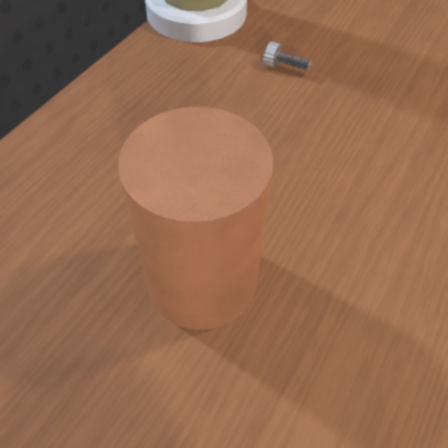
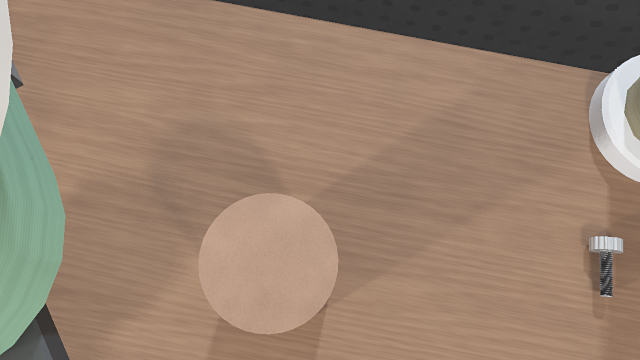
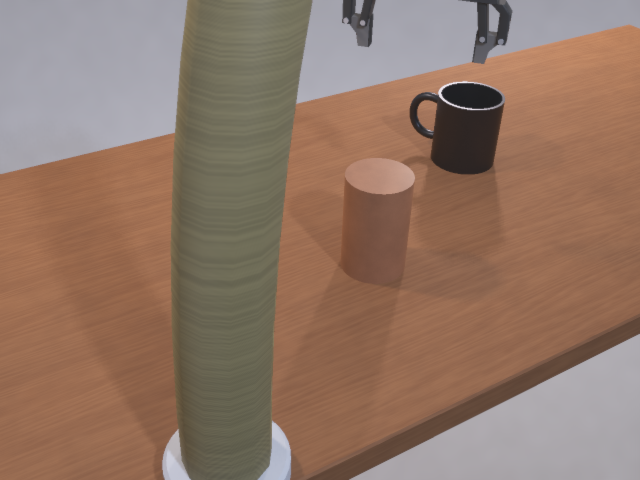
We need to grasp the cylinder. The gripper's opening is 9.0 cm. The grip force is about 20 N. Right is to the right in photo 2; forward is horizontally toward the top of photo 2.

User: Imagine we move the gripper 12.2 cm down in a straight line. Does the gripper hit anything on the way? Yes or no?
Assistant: No
